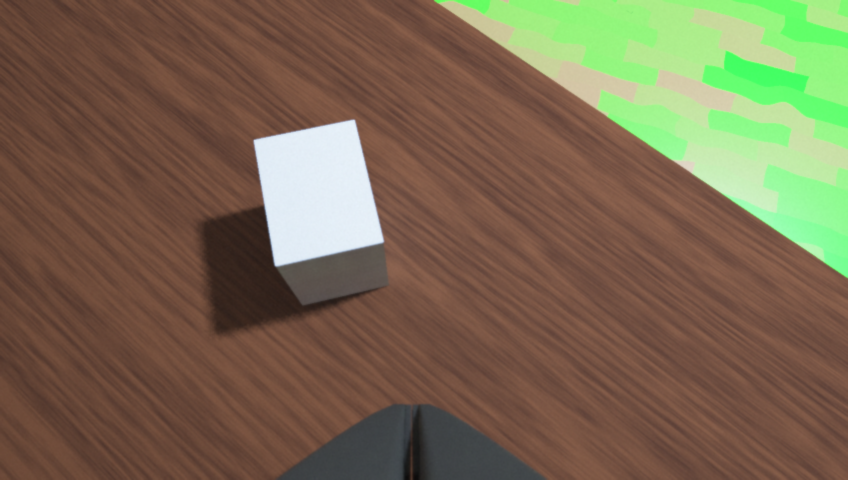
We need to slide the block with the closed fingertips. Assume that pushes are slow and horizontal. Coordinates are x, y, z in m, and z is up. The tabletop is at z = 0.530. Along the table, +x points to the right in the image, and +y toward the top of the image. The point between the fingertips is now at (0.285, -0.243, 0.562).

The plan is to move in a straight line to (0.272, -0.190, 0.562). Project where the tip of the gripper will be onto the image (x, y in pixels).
(370, 224)

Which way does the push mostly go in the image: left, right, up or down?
up

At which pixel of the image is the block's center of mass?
(326, 218)

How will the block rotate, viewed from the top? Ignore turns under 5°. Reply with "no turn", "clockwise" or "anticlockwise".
anticlockwise

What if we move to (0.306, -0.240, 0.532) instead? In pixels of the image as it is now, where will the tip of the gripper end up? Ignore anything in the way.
(478, 410)

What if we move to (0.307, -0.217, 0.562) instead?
(492, 316)

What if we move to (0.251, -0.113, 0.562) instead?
(315, 11)
